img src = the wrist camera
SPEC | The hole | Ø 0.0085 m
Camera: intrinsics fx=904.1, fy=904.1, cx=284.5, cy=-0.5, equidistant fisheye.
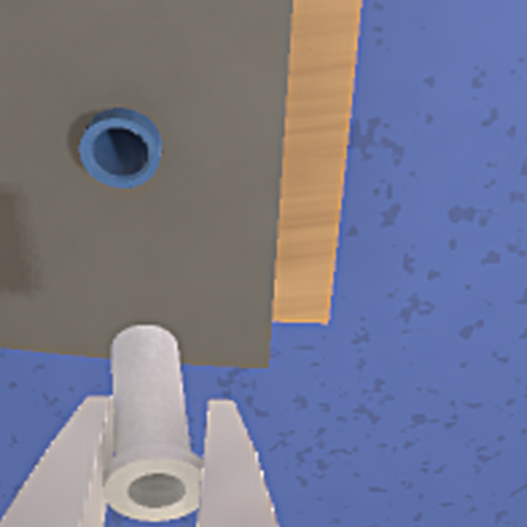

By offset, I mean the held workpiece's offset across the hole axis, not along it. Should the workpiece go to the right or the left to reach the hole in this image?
The left
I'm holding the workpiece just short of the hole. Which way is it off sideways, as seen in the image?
Right.
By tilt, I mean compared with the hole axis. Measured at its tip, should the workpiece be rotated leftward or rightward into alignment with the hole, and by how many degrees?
Rightward, 9°
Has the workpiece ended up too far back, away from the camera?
Yes
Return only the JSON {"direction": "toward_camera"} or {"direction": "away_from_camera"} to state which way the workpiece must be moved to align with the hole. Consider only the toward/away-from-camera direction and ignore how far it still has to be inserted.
{"direction": "toward_camera"}
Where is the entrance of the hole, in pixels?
x=119, y=154
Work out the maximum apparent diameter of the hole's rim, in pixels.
57 px
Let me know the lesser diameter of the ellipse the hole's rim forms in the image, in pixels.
48 px
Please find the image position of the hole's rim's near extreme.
x=124, y=130
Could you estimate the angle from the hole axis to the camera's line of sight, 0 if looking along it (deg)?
32°
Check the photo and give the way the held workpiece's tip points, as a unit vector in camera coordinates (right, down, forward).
[-0.17, -0.36, 0.92]
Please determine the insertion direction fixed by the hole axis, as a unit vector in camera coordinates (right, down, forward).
[-0.01, -0.36, 0.93]
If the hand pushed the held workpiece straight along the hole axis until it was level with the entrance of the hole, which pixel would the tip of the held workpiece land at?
x=170, y=203
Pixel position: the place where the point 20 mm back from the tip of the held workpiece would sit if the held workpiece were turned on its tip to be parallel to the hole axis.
x=123, y=473
